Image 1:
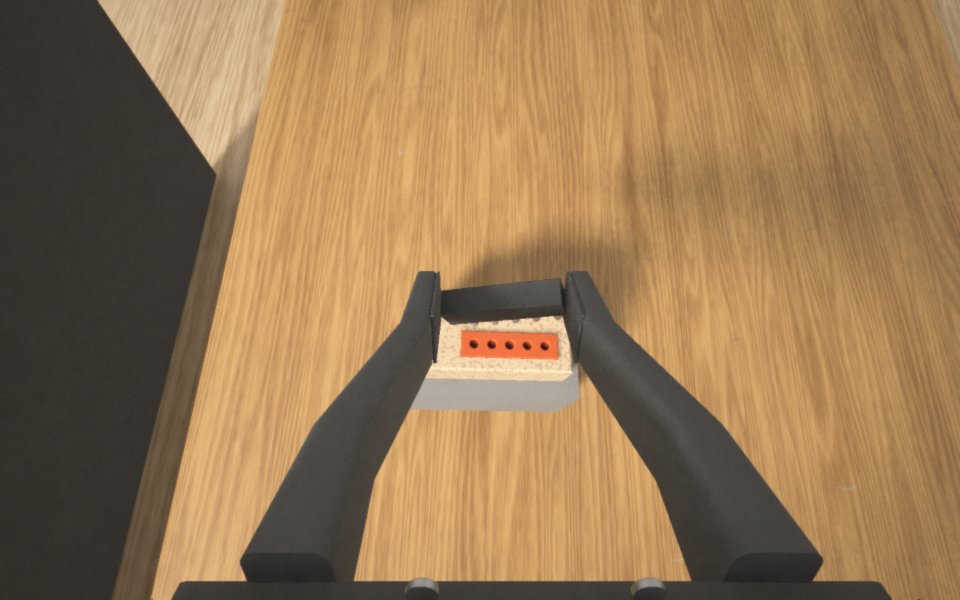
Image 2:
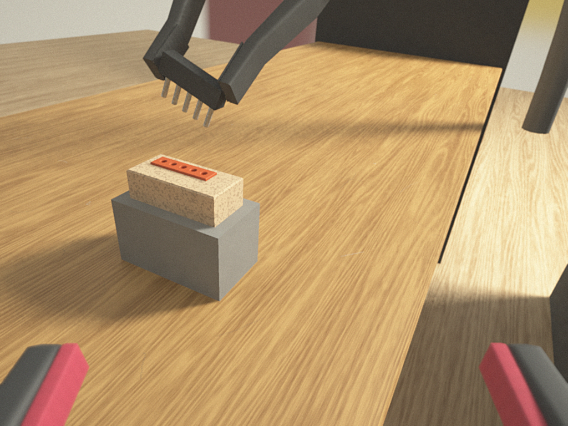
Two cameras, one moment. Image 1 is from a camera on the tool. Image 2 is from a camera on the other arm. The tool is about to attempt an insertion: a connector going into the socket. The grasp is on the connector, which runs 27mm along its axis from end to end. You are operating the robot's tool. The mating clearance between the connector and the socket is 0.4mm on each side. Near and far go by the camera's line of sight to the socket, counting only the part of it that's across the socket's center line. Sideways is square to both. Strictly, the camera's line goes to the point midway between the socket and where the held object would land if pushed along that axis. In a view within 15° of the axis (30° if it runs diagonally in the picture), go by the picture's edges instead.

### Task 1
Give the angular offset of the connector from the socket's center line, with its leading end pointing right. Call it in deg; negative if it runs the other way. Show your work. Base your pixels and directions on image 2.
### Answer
Leading end at [184, 110]
20 mm back along its center line: [193, 80]
If it were straight, that would be at [182, 76]
The difference has a component of 10.7 px right
At about 1.83 px/mm, that's 10.7 / 1.83 = 5.8 mm
Its top leans asin(5.8 / 20) = 17° that way, so its leading end points left
Final answer: -17

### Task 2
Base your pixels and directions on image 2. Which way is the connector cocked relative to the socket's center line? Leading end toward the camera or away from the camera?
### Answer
Away
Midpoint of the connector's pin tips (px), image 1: [515, 319]
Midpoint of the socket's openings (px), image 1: [510, 344]
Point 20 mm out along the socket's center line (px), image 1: [517, 332]
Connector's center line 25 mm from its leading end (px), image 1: [499, 298]
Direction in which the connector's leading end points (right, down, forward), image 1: [0.28, 0.31, 0.91]
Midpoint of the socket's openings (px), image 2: [183, 167]
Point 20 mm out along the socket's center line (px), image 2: [181, 137]
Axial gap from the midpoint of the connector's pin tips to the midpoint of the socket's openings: 37.0 mm
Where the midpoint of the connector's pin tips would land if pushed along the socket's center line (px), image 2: [188, 168]
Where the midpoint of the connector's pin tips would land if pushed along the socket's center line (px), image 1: [501, 344]
